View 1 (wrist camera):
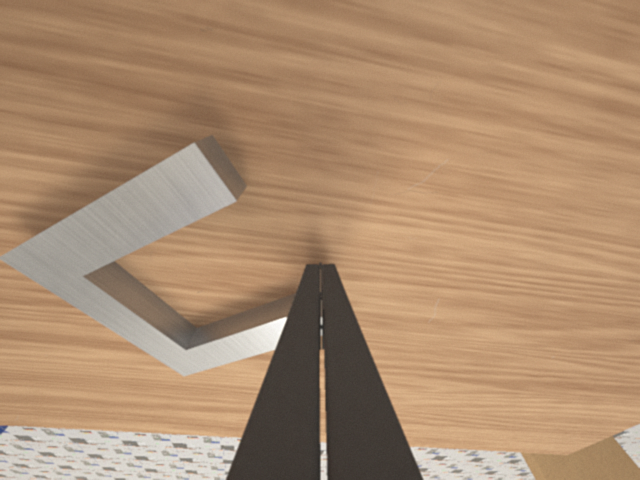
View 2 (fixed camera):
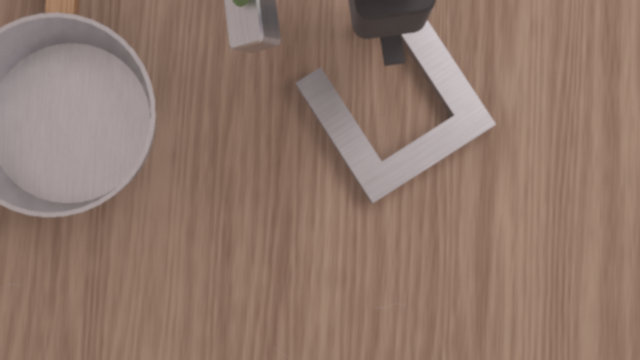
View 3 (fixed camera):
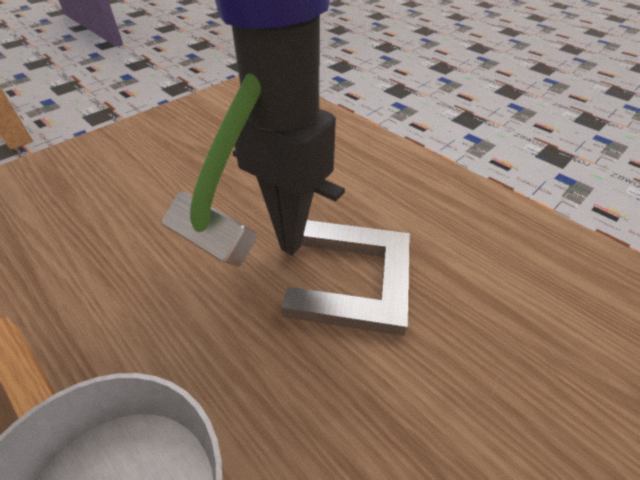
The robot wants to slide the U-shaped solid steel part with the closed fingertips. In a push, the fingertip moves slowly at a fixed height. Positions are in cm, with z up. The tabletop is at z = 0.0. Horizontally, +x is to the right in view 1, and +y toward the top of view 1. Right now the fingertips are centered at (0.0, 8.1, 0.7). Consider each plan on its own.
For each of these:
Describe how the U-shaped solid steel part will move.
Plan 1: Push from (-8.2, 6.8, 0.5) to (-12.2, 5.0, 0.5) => It slides along with almost no turn.
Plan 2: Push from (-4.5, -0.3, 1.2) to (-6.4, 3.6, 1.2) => It slides along with almost no turn.
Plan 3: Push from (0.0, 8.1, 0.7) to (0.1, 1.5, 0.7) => It slides, and turns clockwise by about 30° (seen from above).
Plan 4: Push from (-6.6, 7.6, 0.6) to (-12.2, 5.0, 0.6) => It slides along with almost no turn.
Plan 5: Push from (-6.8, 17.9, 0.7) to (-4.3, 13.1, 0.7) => It slides, and turns clockwise by about 15° (seen from above).
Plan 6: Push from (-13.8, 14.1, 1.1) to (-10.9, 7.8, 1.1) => It slides, and turns counterclockwise by about 10° (seen from above).
